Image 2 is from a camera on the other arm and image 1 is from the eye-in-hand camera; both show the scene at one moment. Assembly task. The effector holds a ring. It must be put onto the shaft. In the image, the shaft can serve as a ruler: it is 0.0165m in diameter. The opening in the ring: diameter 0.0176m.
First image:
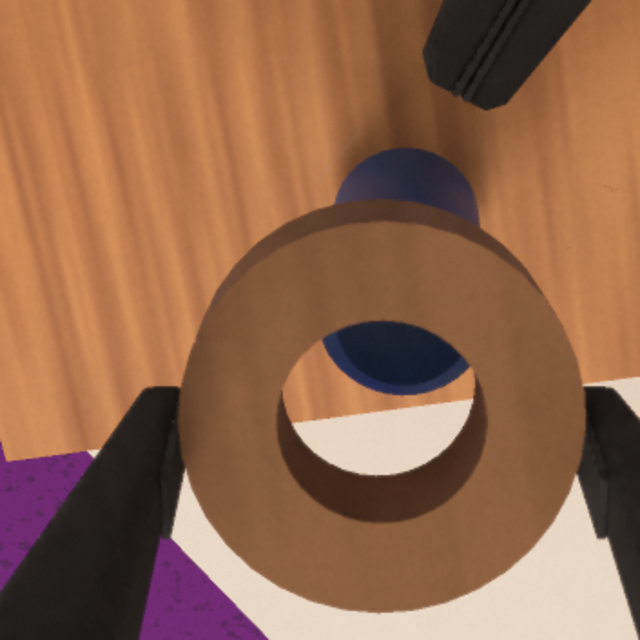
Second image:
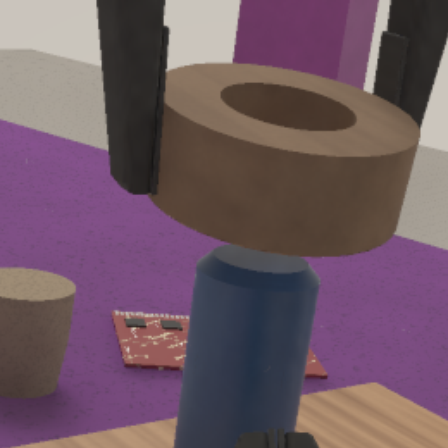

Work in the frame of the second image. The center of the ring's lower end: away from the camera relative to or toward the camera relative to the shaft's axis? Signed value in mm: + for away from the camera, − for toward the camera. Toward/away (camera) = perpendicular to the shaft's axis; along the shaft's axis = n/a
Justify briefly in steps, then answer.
The second image: leading end at [270, 201], shaft at [260, 258]
The first image: leading end at [378, 383], shaft at [403, 323]
Let g be the gap along the axis, d the offset away from the second image's camera, and s the offset to the right in the second image
s ≈ 0.2 mm
In the second image it looks 7.5 mm out along the axis: 0.97 g + 0.26 d = 7.5
In the first image it looks 5.5 mm out along the axis: 0.37 g + 0.79 d - 0.49 s = 5.5
Solving: g = 6.7 mm, d = 4.0 mm
Final answer: +4.0
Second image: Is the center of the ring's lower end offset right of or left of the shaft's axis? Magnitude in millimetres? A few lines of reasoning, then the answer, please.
Leading end at [270, 201], shaft at [260, 258]
Gap along the axis ≈ 6.7 mm
Pushed straight on, it lands at [263, 250]
Its miss has a component of 1.3 px right
Scale that way ≈ 7.55 px/mm
Offset = 1.3 / 7.55 = 0.2 mm
Final answer: Right, 0.2 mm
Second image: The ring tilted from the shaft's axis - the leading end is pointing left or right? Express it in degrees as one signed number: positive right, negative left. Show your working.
Leading end at [270, 201]
10 mm back along its center line: [284, 128]
If it were straight, that would be at [281, 124]
The difference has a component of 3.3 px right
At about 7.82 px/mm, that's 3.3 / 7.82 = 0.4 mm
Its tail end leans asin(0.4 / 10) = 2° that way, so its leading end points left
Final answer: -2
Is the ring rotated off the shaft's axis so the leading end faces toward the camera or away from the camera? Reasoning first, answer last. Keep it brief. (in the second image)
If it were straight, the ring would be seen about 78° from end-on
It's seen about 69° from end-on
Its tail end leans 78 - 69 = 9° toward the camera, so its leading end points away from the camera
Final answer: Away
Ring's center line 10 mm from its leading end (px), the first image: [381, 413]
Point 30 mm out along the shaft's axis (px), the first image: [400, 467]
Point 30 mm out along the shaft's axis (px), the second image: [295, 18]
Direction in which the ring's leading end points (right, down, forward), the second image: [-0.17, 0.84, 0.52]
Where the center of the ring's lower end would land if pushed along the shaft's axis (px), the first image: [379, 355]
